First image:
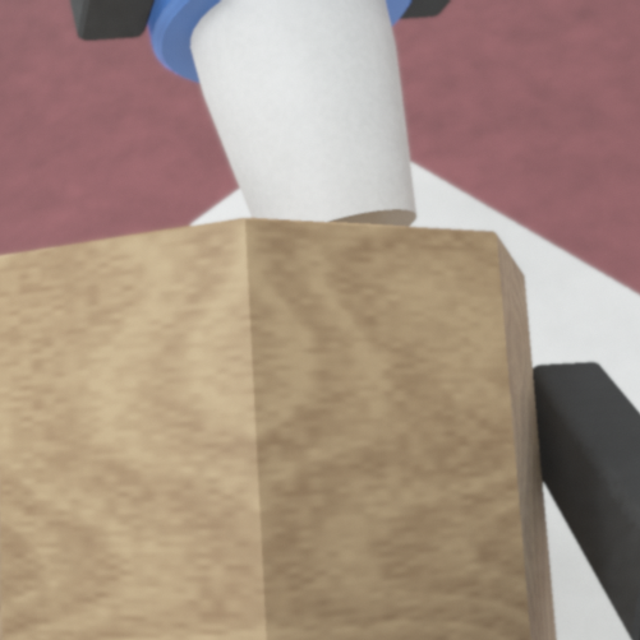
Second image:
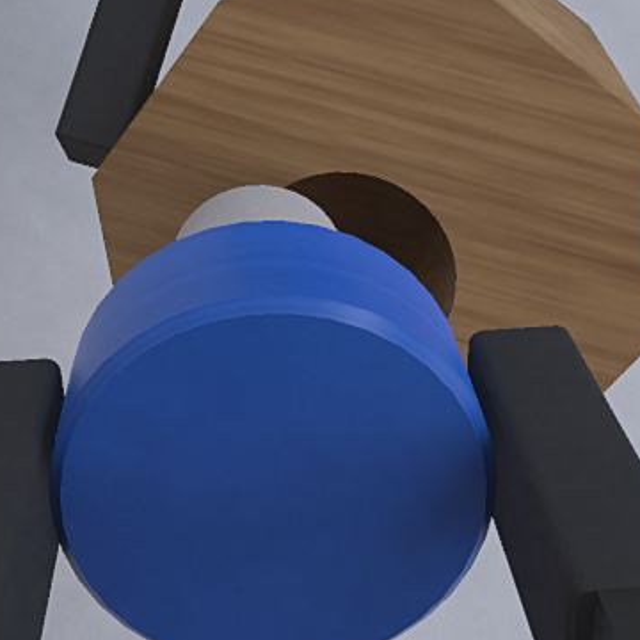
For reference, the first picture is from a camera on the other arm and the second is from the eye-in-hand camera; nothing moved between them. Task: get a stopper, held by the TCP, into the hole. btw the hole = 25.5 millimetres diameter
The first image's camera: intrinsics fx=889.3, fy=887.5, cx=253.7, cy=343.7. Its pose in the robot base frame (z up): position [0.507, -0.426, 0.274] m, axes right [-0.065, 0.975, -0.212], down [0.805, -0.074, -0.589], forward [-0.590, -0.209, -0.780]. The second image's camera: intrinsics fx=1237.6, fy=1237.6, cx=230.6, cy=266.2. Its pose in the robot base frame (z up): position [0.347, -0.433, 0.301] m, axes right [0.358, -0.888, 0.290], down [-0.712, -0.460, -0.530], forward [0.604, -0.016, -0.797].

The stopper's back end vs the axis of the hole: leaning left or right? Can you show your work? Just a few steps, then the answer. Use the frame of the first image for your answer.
Tip at (341, 237)
30 mm back along its center line: (284, 15)
If it were straight, that would be at (326, 7)
The difference has a component of 42.3 px left
At about 7.85 px/mm, that's 42.3 / 7.85 = 5.4 mm
Its back end leans asin(5.4 / 30) = 10° that way, so its tip points right
Answer: Left
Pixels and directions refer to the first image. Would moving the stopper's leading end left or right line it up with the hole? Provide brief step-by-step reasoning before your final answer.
Tip at (341, 237), hole at (266, 291)
Gap along the axis ≈ 6.1 mm
Pushed straight in, it lands at (344, 285)
Its miss has a component of 78.1 px right
Scale that way ≈ 8.12 px/mm
Offset = 78.1 / 8.12 = 9.6 mm
Answer: Left
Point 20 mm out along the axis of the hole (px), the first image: (258, 135)
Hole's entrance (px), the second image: (343, 278)
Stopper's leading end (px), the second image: (257, 266)
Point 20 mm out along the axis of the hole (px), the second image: (327, 350)
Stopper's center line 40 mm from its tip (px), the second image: (271, 468)
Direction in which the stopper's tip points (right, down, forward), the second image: [-0.01, -0.41, 0.91]
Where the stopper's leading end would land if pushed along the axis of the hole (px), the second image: (265, 248)
